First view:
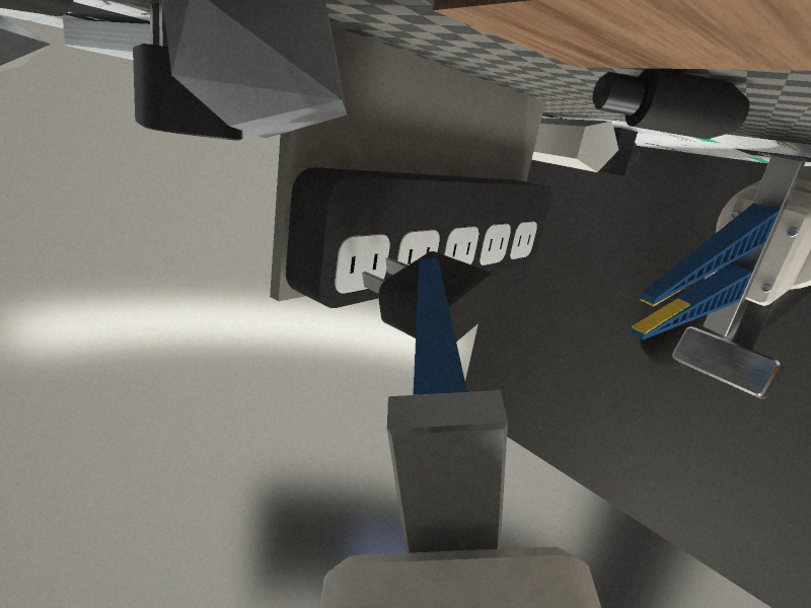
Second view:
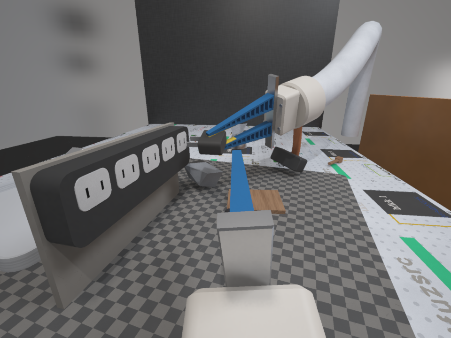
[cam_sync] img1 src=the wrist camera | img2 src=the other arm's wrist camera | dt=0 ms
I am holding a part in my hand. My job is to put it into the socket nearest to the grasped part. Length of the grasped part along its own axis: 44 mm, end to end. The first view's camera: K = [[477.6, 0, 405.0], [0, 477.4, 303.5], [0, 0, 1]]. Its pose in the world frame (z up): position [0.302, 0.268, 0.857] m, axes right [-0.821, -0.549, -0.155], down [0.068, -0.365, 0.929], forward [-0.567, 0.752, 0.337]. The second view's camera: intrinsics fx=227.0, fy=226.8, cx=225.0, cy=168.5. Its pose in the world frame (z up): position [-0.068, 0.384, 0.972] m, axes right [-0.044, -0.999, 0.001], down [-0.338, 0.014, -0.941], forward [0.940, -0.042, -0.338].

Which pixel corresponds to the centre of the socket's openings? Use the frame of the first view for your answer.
(364, 263)
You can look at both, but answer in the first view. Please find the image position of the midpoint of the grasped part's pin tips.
(375, 271)
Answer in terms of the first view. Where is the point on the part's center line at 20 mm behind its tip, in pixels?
(414, 288)
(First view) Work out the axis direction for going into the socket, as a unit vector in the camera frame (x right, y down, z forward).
[-0.75, -0.33, 0.57]
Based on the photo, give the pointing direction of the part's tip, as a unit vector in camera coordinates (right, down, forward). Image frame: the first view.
[-0.74, -0.34, 0.58]
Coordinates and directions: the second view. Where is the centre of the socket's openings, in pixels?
(182, 141)
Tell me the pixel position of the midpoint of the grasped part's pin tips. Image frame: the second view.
(188, 141)
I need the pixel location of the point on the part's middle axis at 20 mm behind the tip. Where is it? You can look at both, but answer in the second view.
(204, 142)
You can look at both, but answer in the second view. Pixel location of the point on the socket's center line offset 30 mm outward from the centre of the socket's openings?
(205, 143)
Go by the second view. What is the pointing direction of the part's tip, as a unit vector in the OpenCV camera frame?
[-0.98, -0.06, 0.21]
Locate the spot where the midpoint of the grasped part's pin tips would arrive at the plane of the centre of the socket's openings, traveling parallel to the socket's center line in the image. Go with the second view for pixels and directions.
(182, 141)
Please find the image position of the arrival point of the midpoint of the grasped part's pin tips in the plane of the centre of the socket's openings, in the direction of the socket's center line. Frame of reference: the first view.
(361, 265)
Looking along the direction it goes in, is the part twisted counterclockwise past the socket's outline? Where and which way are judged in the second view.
Yes.
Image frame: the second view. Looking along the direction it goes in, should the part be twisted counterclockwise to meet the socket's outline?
No.
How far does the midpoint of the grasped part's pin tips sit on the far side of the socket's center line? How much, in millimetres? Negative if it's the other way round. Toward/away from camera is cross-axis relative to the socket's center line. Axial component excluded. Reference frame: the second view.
+1
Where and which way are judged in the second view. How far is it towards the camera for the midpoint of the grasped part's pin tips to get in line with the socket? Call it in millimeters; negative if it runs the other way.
+1
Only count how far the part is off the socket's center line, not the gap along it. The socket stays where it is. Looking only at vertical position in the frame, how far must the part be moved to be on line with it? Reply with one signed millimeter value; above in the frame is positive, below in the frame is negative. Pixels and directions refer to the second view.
-1 mm
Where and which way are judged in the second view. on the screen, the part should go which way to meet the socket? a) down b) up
a
